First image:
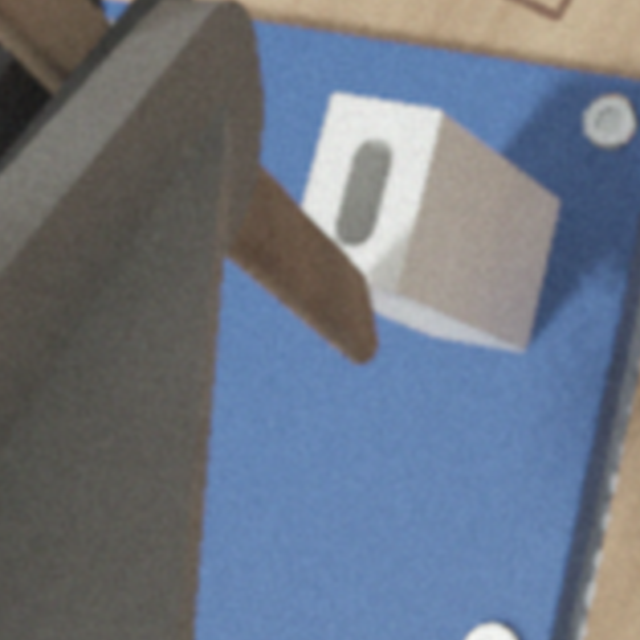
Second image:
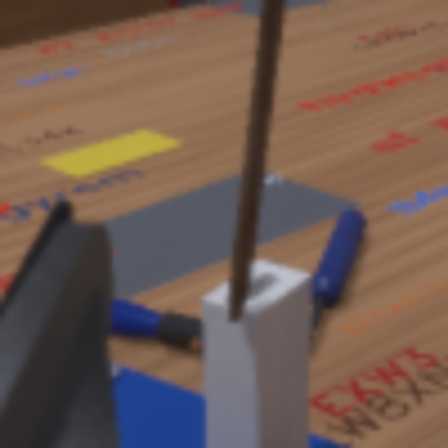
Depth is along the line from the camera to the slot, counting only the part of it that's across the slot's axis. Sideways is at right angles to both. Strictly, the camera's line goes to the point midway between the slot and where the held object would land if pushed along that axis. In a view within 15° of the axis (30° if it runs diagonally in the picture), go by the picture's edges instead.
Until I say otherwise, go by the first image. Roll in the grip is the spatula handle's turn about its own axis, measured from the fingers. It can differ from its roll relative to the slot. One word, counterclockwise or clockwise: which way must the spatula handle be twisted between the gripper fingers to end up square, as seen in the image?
clockwise

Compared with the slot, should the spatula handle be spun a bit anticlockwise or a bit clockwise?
clockwise

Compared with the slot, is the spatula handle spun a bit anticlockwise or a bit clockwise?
anticlockwise

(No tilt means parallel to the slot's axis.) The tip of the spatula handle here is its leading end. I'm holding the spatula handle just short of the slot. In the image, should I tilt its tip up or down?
Up

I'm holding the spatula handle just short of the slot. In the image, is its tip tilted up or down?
Down

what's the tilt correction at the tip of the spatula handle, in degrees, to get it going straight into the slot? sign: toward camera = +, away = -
+3.1°

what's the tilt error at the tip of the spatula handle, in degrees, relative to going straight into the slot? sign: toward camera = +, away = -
-3.1°

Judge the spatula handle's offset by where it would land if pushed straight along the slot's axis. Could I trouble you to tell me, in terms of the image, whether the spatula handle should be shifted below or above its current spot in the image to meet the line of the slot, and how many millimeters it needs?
Above, 10.2 mm

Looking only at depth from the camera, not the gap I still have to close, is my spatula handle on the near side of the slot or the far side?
It's on the near side.

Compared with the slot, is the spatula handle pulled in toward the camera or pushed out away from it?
Pulled in
